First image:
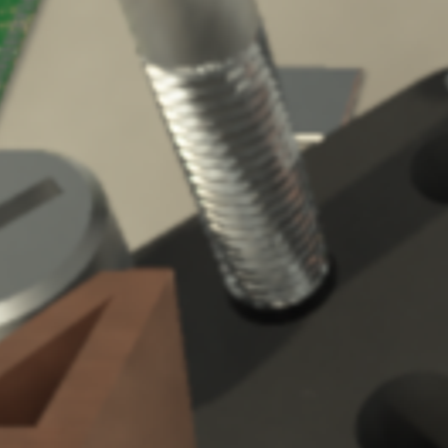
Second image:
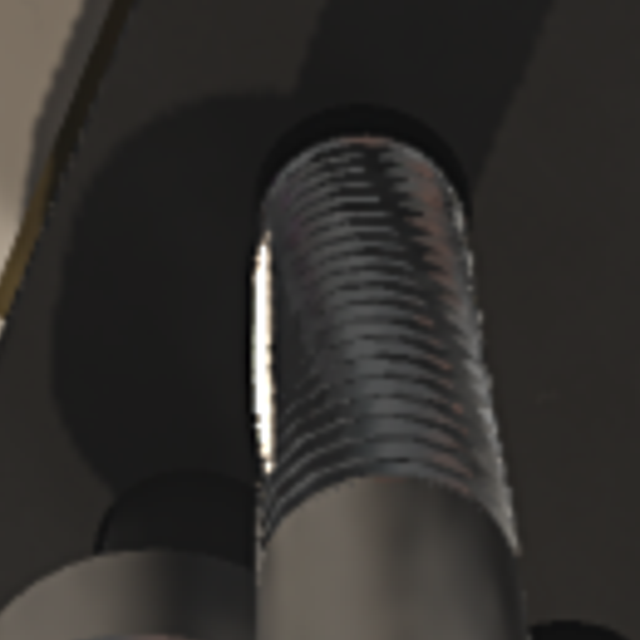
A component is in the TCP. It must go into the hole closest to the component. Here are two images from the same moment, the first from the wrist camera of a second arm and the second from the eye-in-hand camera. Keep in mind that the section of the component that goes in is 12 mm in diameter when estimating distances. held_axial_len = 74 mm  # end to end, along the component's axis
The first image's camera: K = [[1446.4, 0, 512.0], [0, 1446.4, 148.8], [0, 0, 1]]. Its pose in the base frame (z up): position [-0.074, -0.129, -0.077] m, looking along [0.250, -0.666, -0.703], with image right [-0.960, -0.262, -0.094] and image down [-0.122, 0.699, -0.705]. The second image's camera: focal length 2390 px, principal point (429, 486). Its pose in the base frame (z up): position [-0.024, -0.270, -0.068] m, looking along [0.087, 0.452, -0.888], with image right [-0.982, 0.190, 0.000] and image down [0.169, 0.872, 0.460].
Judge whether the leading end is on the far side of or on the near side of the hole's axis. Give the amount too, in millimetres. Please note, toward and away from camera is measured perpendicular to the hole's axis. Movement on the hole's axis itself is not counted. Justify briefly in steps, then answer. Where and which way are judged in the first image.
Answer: The first image: leading end at (277, 266), hole at (282, 281)
The second image: leading end at (360, 225), hole at (362, 209)
Let g be the gap along the axis, d the offset away from the first image's camera, and s the offset to the right in the first image
s ≈ 0.0 mm
In the first image it looks 1.7 mm out along the axis: 0.67 g + 0.74 d = 1.7
In the second image it looks 0.9 mm out along the axis: 0.36 g - 0.59 d - 0.72 s = 0.9
Solving: g = 2.5 mm, d = 0.0 mm
=> 0.0 mm

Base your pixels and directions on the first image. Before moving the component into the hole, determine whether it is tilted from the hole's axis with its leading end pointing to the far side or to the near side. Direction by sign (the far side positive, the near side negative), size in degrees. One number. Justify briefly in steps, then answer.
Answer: If it were straight, the component would be seen about 43° from end-on
It's seen about 38° from end-on
Its back end leans 43 - 38 = 5° to the near side, so its leading end points to the far side
=> 5

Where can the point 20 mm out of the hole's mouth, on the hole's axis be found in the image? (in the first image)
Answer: (242, 157)

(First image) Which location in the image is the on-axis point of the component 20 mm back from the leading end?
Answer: (239, 151)

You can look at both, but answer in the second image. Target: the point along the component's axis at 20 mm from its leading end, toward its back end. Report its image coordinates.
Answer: (373, 392)

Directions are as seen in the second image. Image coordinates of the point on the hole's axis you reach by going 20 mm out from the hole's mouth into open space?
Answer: (352, 349)

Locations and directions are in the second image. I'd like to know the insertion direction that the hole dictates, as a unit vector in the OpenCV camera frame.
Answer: [0.00, -0.46, 0.89]

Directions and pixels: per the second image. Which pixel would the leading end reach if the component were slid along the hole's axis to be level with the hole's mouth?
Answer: (362, 209)

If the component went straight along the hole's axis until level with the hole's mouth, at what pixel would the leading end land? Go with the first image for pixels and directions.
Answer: (282, 281)
